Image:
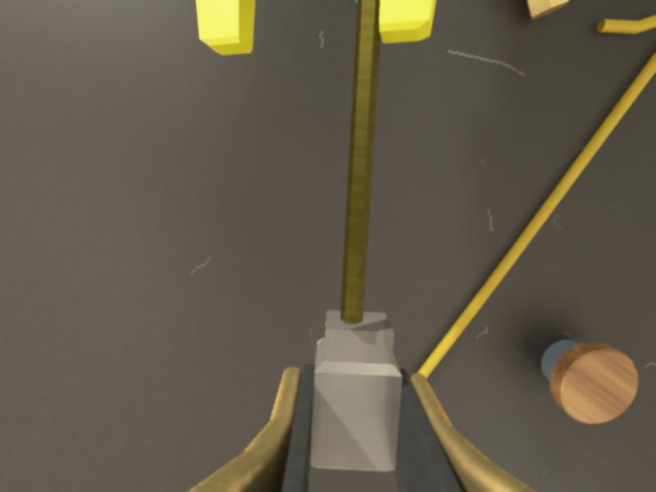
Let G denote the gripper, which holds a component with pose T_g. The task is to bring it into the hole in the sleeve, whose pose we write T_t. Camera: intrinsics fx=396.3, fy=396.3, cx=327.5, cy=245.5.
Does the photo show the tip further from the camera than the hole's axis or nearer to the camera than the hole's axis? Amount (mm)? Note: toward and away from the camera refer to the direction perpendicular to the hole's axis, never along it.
Nearer, 6.7 mm
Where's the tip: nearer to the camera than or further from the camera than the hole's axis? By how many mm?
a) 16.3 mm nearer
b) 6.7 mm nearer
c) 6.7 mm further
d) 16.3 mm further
b
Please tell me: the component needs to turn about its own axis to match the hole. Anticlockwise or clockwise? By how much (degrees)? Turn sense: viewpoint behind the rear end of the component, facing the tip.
Anticlockwise, 11°
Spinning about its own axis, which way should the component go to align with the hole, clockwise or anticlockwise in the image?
It should go anticlockwise.
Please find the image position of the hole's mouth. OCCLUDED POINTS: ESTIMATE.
(357, 320)
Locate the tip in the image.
(351, 321)
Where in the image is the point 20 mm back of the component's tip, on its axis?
(359, 190)
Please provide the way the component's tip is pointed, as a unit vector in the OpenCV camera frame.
[-0.05, 0.99, 0.13]
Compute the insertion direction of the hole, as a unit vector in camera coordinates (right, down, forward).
[-0.05, 0.99, 0.13]
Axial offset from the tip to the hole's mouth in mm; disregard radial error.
2.0 mm
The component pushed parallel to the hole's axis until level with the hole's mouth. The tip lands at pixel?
(350, 333)
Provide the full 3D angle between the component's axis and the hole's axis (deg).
0°
